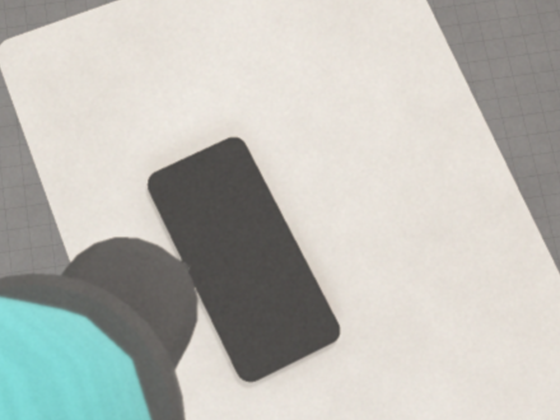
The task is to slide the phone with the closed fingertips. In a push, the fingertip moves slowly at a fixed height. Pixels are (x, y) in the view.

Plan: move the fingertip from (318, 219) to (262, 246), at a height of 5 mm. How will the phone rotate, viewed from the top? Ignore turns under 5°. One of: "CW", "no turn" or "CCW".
no turn
